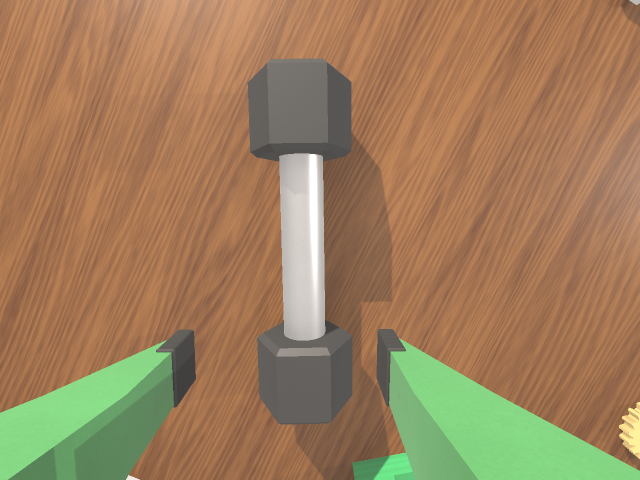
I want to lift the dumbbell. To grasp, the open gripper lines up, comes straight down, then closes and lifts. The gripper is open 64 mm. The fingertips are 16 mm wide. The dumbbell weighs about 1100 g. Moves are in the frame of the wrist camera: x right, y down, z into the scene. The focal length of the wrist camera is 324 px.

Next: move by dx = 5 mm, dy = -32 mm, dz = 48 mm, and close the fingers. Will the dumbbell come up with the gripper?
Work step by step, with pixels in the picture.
Open fingertips: [242, 256] and [369, 256]
Their height above the table: 45 mm
Way in: clear.
Between the pads: nothing. They close 9 mm short of it.
Answer: No.
